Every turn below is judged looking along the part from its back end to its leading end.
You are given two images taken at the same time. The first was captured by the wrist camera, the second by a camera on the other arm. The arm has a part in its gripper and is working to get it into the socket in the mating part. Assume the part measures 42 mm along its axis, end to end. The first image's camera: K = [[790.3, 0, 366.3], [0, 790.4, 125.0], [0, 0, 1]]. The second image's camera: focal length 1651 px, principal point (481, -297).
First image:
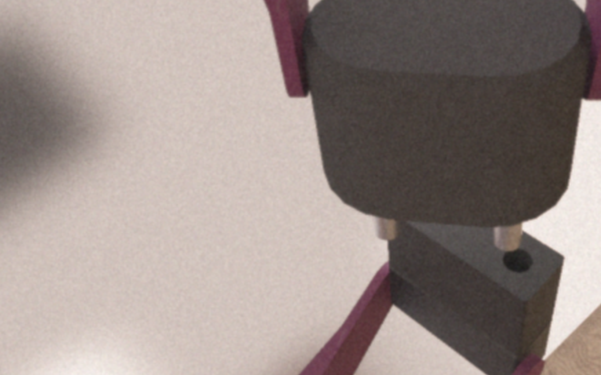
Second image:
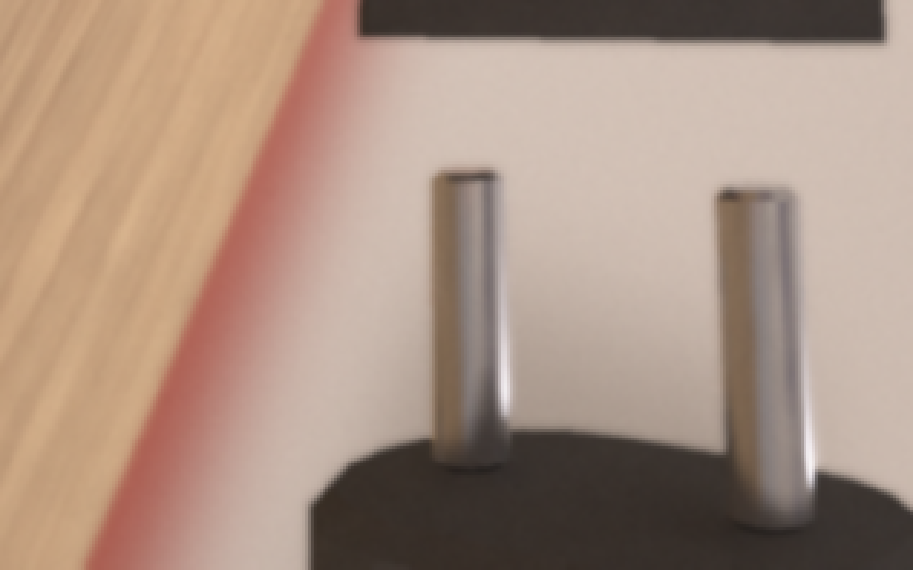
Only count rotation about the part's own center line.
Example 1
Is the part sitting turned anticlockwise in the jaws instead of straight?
No
